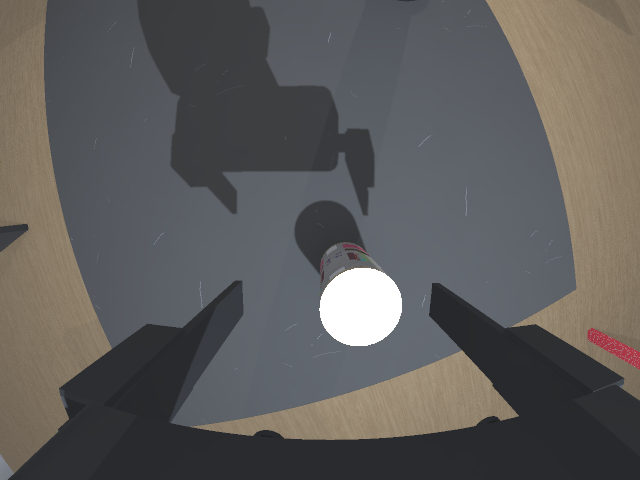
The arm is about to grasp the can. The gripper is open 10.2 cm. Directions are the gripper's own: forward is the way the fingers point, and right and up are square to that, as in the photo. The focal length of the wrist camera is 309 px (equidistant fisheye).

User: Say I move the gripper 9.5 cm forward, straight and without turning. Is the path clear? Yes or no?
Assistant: Yes
